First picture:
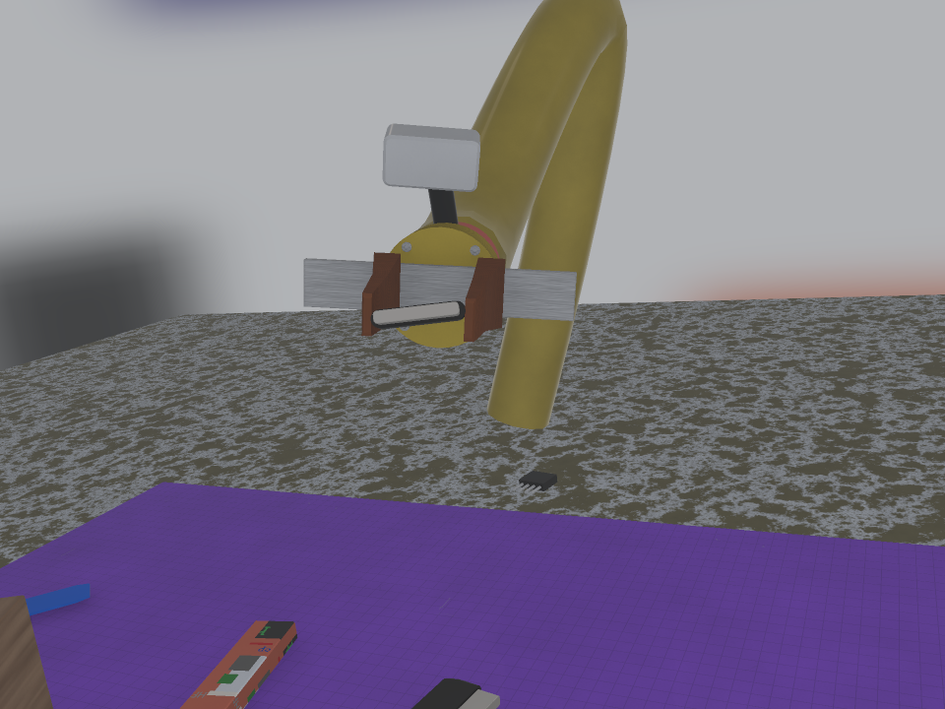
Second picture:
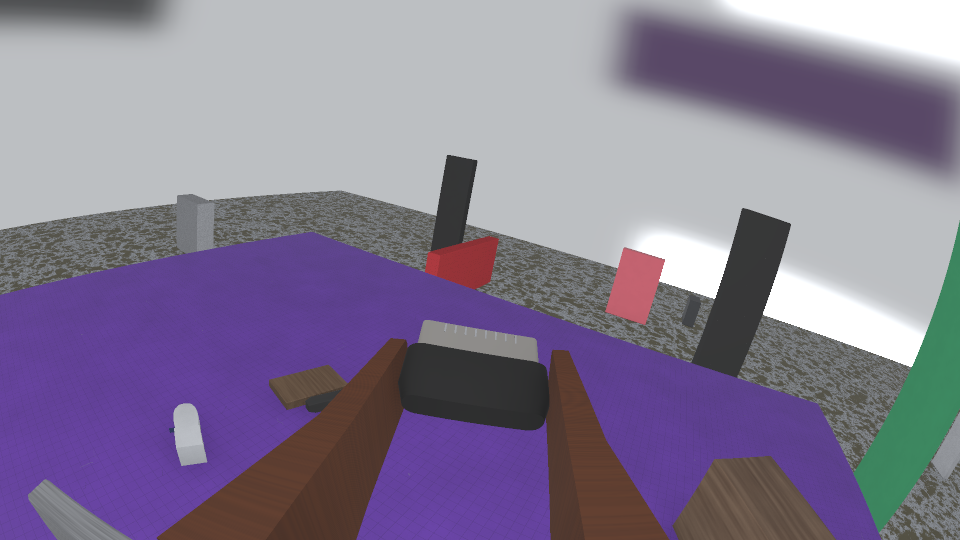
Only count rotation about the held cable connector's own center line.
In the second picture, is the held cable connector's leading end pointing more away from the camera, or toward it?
away

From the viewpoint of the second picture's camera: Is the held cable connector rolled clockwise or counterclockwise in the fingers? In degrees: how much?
clockwise, 10°

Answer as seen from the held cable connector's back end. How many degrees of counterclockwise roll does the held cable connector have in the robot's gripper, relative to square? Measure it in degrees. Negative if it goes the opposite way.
-10

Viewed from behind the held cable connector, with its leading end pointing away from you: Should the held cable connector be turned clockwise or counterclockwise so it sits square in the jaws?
counterclockwise

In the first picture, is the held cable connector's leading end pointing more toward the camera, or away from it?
toward
